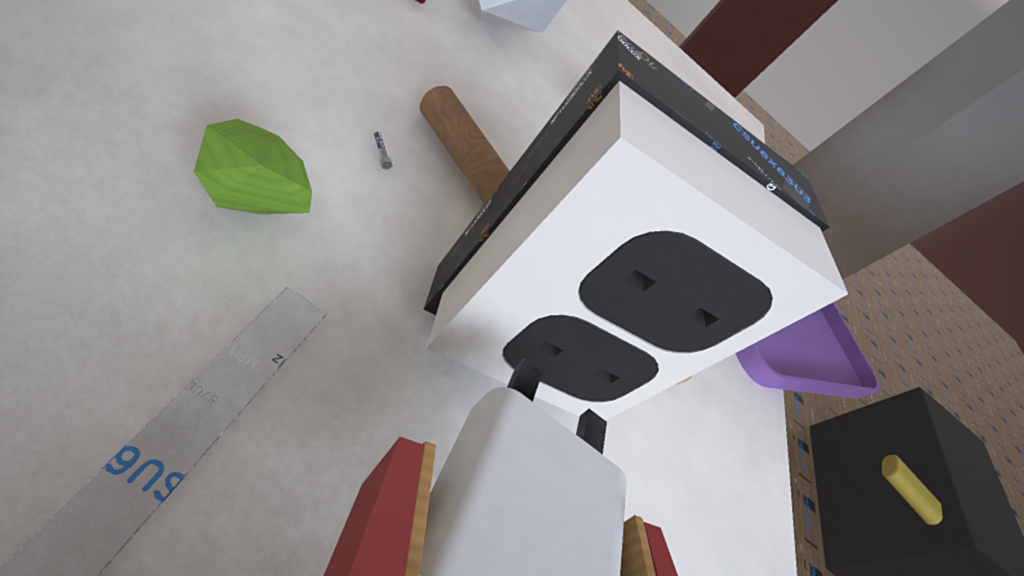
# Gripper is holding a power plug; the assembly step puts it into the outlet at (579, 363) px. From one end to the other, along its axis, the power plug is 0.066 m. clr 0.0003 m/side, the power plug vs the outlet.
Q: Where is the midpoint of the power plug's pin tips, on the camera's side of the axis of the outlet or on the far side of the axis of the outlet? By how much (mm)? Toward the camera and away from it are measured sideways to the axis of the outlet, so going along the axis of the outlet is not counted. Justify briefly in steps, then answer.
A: Tip at (561, 393), outlet at (579, 363)
Gap along the axis ≈ 18.8 mm
Pushed straight in, it lands at (566, 336)
Its miss has a component of 25.4 px towards the camera
Scale that way ≈ 1.95 px/mm
Offset = 25.4 / 1.95 = 13.0 mm
So: camera's side, 13.0 mm

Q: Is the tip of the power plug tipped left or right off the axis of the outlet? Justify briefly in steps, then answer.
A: Tip at (561, 393)
30 mm back along its center line: (537, 482)
If it were straight, that would be at (552, 509)
The difference has a component of 15.6 px left
At about 4.56 px/mm, that's 15.6 / 4.56 = 3.4 mm
Its back end leans asin(3.4 / 30) = 7° that way, so its tip points right
So: right

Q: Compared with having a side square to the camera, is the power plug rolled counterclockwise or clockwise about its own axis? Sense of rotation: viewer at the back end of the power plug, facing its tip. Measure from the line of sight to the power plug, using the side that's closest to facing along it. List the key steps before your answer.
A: Across its tip, its midline runs from (520, 361) to (602, 424)
Square to the camera, that would run from (511, 378) to (614, 408)
So it's rolled about 27° clockwise
So: clockwise

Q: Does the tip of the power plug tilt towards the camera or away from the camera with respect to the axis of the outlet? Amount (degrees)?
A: away, 19°
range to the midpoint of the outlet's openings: 15.7 cm
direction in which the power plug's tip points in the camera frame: [0.26, -0.46, 0.85]
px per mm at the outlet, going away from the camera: 1.8
